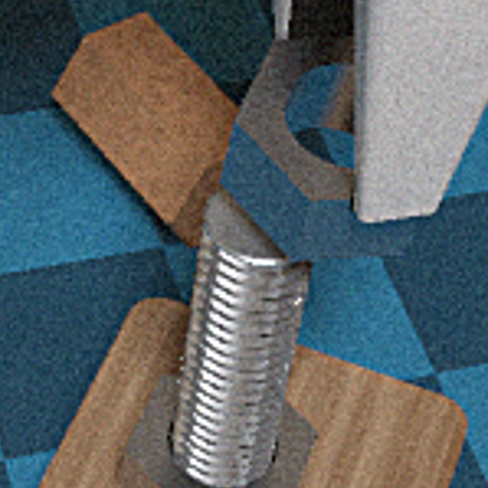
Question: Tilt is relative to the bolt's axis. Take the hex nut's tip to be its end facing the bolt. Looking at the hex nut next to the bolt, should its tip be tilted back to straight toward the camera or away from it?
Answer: Its tip should be tilted back toward the camera.

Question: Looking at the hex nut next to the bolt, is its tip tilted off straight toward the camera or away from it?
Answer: Its tip is tilted off away from the camera.

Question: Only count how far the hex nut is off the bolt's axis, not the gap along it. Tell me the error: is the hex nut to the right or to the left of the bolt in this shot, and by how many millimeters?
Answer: To the right, 9.4 millimeters

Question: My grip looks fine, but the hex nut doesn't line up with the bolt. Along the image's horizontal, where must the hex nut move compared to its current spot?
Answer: To the left of it.

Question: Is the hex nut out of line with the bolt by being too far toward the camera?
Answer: No

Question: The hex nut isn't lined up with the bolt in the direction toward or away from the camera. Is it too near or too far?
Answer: Too far

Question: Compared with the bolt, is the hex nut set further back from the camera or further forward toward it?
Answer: Further back

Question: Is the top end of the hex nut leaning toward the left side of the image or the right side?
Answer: Right side

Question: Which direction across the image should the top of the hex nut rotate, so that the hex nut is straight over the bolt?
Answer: Left
